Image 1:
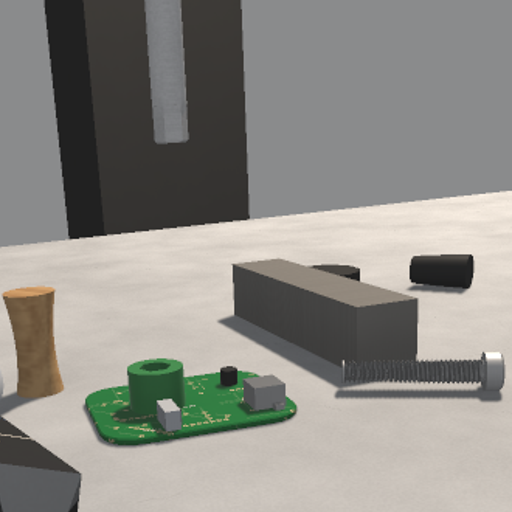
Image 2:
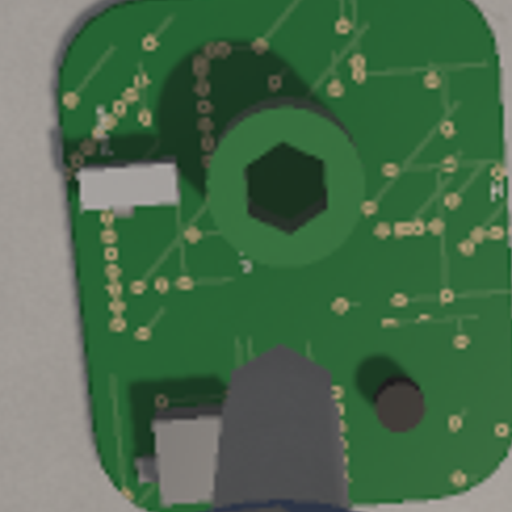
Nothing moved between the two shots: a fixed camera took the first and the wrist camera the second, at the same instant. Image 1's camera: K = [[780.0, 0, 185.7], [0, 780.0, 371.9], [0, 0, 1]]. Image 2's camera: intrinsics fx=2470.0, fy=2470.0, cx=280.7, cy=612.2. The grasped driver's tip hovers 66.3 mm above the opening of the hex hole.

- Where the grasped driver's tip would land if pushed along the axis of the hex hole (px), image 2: [280, 276]
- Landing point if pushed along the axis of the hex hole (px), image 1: [186, 363]
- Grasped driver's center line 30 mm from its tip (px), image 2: [280, 482]
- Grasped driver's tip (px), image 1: [171, 142]
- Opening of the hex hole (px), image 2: [285, 188]
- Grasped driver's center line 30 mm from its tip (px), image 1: [164, 29]
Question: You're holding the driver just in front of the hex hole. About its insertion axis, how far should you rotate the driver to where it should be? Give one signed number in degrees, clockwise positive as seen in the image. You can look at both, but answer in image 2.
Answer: -5°
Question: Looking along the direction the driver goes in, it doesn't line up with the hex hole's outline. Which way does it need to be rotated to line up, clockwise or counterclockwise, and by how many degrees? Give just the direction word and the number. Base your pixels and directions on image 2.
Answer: counterclockwise 5
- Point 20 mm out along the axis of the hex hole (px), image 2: [286, 212]
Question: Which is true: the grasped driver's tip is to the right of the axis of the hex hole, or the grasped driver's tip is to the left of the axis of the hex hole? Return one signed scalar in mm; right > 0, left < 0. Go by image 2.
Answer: -0.5
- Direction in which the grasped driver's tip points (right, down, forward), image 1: [0.06, 0.95, 0.29]
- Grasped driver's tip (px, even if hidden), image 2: [280, 398]
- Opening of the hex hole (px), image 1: [155, 366]
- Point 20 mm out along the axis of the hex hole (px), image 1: [150, 303]
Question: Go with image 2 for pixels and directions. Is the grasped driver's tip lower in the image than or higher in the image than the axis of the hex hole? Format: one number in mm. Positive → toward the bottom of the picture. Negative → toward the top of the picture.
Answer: 9.7
